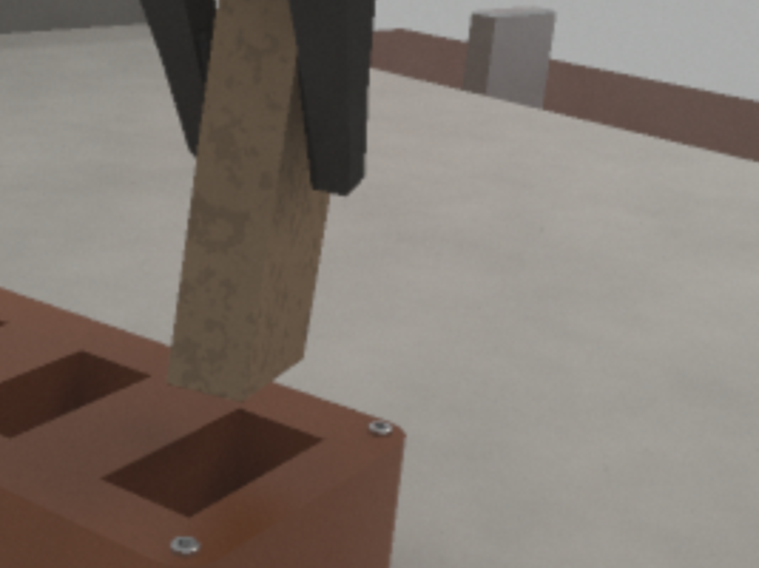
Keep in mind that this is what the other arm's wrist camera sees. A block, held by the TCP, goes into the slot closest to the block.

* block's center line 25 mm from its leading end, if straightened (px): (247, 233)
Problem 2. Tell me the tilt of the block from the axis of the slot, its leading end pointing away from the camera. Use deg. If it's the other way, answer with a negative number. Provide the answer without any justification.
-8
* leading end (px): (238, 371)
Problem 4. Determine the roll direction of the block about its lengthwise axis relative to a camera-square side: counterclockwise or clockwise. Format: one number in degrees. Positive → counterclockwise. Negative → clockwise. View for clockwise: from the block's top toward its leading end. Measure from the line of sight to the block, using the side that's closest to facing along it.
-17
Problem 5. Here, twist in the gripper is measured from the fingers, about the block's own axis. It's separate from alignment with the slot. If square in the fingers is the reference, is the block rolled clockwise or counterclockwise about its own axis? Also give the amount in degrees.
17° counterclockwise
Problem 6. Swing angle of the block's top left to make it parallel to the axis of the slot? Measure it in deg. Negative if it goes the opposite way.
5
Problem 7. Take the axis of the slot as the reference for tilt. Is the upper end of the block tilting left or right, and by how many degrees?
Right, 5 degrees
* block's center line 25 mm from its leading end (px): (259, 230)
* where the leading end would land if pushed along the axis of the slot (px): (232, 461)
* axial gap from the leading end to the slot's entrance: 17.6 mm
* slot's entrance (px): (216, 458)
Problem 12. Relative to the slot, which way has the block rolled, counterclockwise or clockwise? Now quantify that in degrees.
17° counterclockwise
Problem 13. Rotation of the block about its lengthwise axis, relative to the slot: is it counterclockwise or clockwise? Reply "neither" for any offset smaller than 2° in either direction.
counterclockwise
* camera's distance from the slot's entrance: 23.4 cm
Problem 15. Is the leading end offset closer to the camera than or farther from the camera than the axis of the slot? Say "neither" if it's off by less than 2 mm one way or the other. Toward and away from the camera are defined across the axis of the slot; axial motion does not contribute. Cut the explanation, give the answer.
neither
